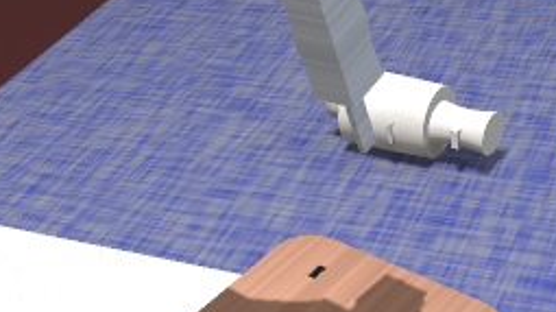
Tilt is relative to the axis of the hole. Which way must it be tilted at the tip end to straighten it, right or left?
left
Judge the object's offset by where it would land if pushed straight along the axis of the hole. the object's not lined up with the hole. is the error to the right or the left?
to the right
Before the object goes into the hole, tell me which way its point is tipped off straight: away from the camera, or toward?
Away
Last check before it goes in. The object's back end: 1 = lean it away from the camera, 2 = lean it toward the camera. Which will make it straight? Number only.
1
